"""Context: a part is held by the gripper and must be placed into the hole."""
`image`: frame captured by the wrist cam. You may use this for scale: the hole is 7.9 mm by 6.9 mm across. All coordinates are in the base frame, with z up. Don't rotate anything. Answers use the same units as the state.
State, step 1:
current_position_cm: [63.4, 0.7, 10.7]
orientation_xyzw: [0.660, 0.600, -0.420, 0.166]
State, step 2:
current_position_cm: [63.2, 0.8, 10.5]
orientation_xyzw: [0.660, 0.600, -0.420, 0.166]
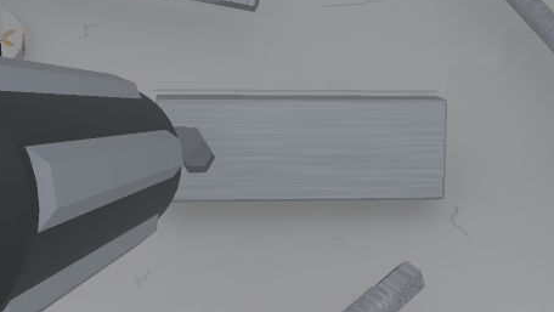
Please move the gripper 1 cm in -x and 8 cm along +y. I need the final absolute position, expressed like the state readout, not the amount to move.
[62.2, 8.8, 10.5]

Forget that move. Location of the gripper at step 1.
[63.4, 0.7, 10.7]
